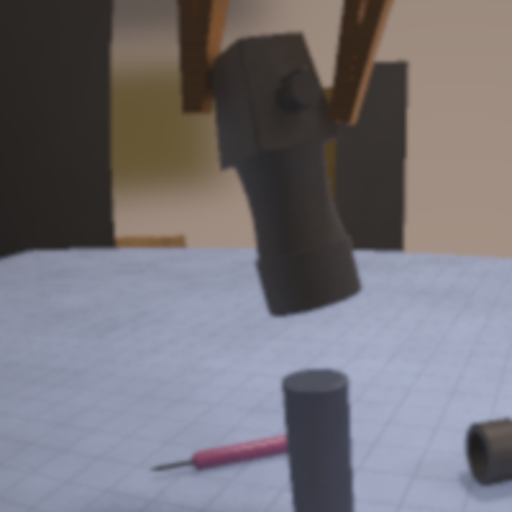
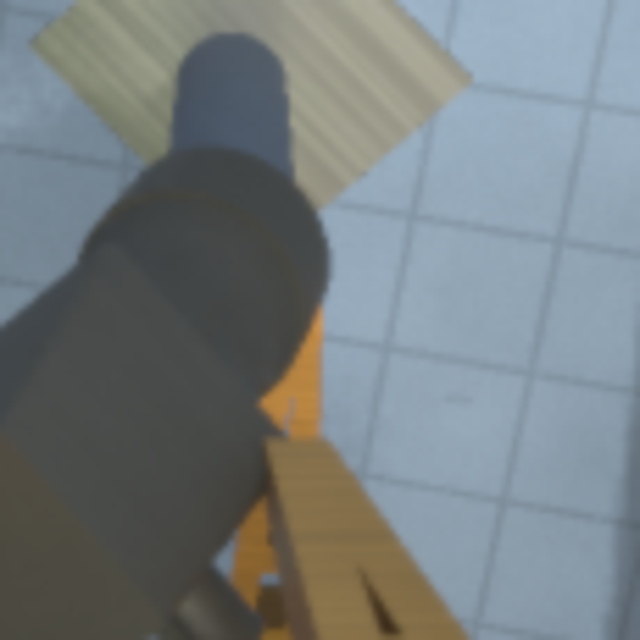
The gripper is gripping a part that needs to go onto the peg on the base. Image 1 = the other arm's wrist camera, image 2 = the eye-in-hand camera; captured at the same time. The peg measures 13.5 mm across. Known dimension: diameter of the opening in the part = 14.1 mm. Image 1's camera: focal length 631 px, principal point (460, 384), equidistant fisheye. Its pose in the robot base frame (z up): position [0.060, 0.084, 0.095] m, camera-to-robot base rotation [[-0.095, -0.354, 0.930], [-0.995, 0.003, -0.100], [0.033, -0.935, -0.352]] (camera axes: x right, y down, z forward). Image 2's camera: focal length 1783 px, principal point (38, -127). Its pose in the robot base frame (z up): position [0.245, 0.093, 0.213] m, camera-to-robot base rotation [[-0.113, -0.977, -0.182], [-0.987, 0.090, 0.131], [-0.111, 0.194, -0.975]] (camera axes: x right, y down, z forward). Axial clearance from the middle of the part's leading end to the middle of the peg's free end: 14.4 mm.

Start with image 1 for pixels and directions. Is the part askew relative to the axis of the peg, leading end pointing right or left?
Right
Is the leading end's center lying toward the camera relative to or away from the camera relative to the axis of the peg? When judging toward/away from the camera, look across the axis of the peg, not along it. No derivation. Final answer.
Away
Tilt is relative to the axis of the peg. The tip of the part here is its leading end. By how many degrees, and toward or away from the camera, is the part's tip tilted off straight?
3 degrees, toward the camera.
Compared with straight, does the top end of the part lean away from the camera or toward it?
away
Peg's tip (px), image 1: (315, 379)
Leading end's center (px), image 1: (315, 301)
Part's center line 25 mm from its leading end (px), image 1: (285, 179)
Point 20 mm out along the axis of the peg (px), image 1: (311, 279)
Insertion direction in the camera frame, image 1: [-0.03, 0.94, 0.35]
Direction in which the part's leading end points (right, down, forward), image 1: [0.20, 0.92, 0.34]
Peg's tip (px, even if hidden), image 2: (228, 245)
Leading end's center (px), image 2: (220, 251)
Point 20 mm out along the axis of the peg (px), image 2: (226, 339)
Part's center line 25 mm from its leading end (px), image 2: (137, 378)
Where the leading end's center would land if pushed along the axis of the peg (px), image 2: (222, 190)
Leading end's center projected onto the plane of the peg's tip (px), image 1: (318, 370)
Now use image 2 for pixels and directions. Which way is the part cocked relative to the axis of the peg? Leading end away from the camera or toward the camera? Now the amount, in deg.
0°
